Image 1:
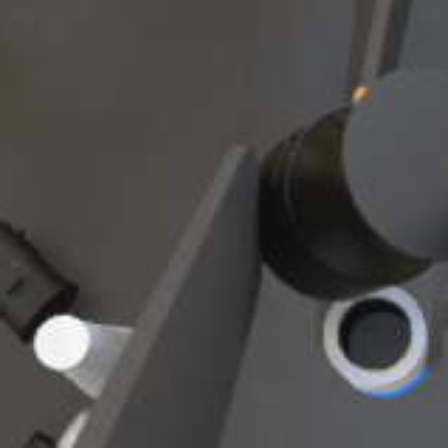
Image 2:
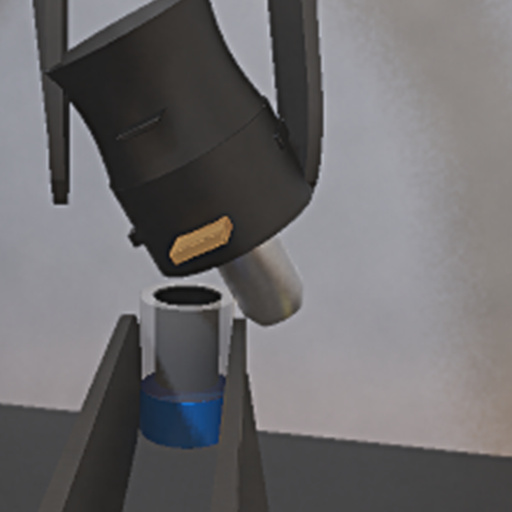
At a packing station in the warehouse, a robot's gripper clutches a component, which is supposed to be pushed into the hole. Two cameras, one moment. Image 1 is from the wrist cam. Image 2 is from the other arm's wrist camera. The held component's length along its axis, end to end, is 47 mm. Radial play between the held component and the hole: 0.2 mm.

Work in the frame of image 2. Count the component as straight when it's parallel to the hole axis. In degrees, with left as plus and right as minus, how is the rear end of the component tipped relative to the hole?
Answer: +29°
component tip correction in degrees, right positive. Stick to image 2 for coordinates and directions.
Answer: -29
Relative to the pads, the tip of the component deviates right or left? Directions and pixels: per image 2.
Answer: right
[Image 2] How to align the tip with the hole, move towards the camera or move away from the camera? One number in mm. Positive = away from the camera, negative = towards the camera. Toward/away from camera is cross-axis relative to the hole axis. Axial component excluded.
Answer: 13
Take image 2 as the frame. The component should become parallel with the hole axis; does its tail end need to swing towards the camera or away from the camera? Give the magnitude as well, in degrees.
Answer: 5° away
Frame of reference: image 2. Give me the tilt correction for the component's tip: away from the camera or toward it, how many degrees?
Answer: Toward the camera, 5°
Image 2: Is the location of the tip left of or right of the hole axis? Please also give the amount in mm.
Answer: 15 mm right
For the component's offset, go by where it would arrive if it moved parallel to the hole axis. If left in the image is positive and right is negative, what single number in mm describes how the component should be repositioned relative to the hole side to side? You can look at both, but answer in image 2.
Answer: +15 mm
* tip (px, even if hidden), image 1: (292, 233)
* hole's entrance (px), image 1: (374, 333)
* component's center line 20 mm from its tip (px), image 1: (345, 207)
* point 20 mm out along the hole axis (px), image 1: (363, 315)
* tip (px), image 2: (280, 311)
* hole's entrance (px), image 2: (187, 295)
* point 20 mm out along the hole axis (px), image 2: (189, 173)
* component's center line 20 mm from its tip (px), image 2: (218, 197)
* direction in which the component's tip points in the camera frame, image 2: [0.46, 0.79, 0.41]
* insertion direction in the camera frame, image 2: [-0.04, 0.93, 0.37]
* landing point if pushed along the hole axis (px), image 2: (280, 324)
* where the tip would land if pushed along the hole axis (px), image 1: (294, 236)
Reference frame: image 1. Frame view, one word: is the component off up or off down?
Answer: up
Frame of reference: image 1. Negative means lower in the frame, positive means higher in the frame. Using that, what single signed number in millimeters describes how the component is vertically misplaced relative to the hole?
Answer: +15 mm
